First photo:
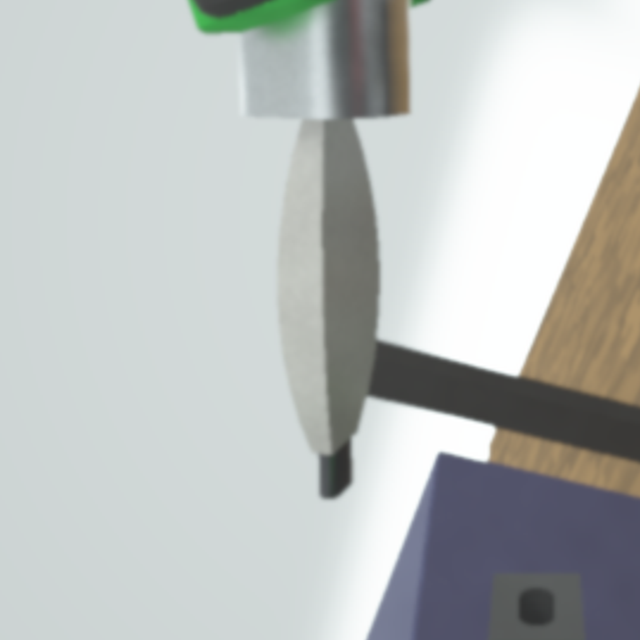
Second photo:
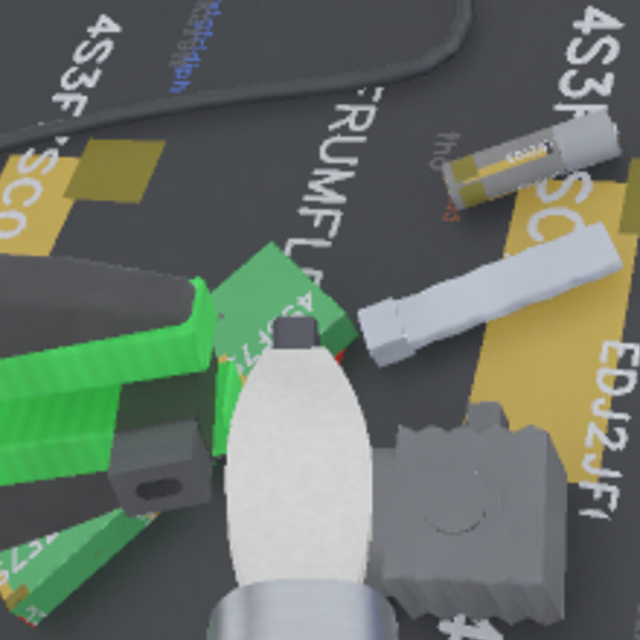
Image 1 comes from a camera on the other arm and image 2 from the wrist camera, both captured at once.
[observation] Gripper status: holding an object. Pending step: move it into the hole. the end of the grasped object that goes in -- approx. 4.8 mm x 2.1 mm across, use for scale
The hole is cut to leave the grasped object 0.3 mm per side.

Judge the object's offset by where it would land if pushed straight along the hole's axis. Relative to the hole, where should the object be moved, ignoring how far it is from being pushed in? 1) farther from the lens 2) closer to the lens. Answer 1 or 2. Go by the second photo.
1
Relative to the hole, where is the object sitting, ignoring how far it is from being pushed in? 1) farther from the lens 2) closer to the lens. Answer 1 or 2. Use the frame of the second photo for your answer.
2
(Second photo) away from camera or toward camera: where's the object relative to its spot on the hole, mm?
toward camera, 25.0 mm
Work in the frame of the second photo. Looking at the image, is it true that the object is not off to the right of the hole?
No
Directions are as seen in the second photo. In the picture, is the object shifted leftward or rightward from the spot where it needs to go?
It's shifted rightward.
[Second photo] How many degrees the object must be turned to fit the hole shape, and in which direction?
15° counterclockwise
